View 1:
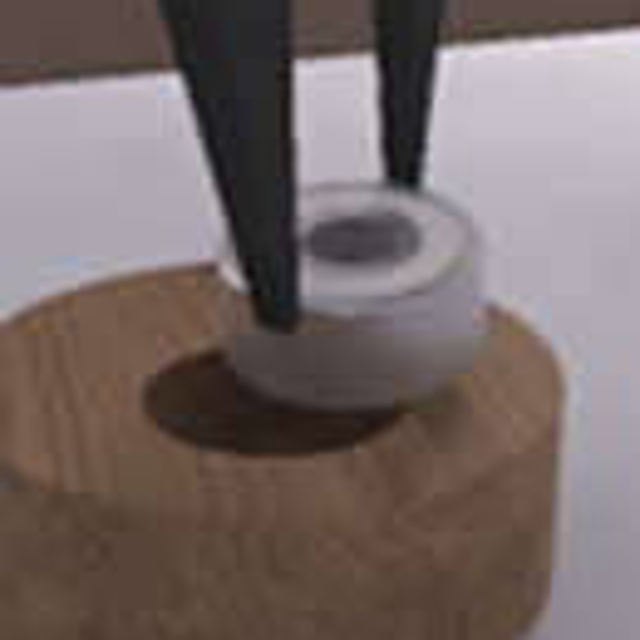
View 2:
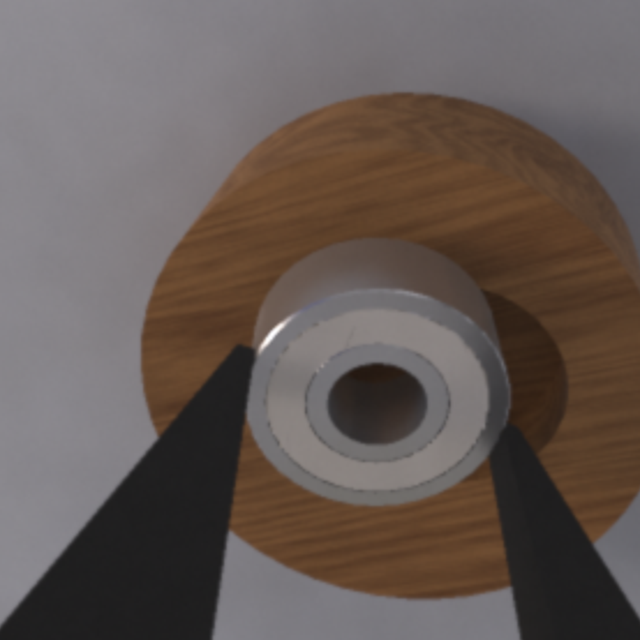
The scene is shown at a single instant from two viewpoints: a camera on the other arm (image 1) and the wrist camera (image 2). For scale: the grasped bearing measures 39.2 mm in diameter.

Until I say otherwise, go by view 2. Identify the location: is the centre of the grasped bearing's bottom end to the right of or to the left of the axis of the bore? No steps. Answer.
left

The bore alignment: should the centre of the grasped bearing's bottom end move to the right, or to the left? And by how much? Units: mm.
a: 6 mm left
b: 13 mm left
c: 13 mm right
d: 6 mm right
c

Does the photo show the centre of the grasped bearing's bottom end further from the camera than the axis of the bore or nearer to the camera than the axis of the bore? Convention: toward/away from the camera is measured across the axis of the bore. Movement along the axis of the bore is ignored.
nearer

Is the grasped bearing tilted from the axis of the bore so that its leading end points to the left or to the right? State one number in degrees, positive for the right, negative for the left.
-9

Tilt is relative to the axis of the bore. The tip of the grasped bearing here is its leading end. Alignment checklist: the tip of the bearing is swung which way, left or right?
left

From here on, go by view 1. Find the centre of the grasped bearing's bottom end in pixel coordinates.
x=354, y=334

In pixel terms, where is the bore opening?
x=276, y=395

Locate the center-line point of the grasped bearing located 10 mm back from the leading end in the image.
x=352, y=277

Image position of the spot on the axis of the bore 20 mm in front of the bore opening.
x=276, y=267

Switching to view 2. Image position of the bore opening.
x=449, y=387

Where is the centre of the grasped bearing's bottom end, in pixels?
x=374, y=345

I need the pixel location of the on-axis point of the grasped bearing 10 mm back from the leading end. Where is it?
x=376, y=380

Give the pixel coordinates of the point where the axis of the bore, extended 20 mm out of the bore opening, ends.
x=441, y=460

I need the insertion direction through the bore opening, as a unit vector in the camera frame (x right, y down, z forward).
[0.17, -0.41, 0.90]

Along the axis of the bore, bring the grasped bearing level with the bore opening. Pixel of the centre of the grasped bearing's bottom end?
x=378, y=330

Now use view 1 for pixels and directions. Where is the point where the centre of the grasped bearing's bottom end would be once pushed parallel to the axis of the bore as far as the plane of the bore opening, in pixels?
x=353, y=364
